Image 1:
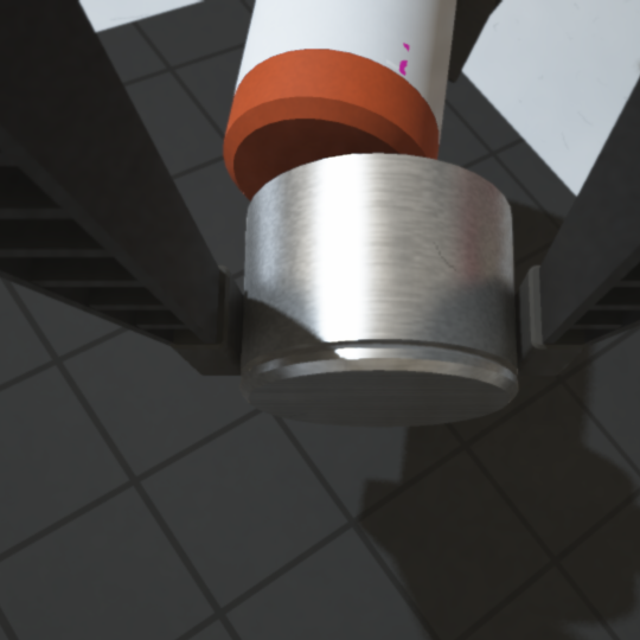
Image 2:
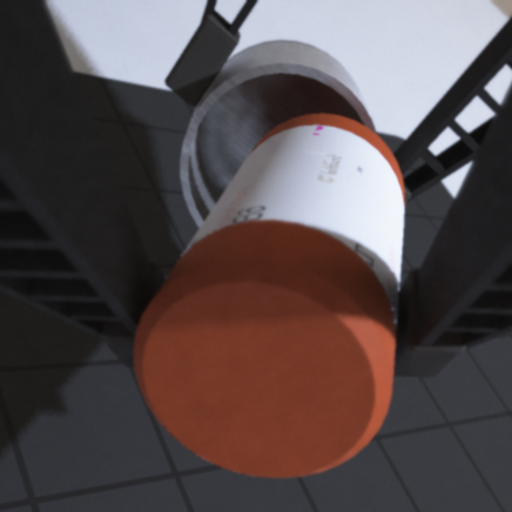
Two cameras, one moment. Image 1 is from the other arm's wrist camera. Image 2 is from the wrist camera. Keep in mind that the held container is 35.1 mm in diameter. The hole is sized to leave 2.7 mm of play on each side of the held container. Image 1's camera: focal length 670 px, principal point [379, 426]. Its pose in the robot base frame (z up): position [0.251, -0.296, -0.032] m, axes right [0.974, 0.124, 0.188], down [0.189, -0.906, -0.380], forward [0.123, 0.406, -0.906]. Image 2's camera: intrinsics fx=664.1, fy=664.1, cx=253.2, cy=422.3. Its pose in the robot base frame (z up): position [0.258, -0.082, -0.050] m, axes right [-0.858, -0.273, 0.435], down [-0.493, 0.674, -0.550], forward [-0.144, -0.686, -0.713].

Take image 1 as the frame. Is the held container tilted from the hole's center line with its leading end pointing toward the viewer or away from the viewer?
Toward
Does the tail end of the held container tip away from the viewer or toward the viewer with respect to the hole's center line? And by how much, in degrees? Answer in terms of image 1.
Away, 6.1°
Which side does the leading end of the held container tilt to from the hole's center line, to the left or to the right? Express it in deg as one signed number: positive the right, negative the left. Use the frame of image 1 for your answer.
-7.4
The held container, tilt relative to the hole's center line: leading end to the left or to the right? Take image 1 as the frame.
Left
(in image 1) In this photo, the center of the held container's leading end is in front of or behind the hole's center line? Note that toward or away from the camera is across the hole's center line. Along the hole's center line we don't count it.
In front
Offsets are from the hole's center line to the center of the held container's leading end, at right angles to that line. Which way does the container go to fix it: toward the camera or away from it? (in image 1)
Away from the camera, 2.7 mm.
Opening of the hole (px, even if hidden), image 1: [379, 229]
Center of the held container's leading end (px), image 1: [327, 187]
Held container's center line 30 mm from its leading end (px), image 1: [352, 45]
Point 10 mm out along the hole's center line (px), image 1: [379, 175]
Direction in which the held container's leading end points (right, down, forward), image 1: [-0.12, 0.95, -0.29]
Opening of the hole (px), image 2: [280, 175]
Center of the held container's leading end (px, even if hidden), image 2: [320, 199]
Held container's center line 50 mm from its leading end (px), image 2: [282, 312]
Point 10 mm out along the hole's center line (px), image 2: [280, 191]
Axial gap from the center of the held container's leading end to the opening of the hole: 6.0 mm
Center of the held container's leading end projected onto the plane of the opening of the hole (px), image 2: [319, 189]
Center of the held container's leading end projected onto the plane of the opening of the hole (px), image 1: [326, 220]
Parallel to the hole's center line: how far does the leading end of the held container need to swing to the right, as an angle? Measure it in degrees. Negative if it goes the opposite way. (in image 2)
-9.6
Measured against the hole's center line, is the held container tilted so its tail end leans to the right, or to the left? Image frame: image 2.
Left
